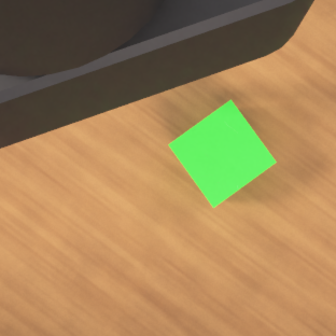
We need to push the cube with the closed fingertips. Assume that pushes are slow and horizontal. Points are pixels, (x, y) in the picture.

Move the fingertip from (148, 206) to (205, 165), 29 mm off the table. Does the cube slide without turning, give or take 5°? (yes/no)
yes

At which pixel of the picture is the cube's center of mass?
(222, 153)

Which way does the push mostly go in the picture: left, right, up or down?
right
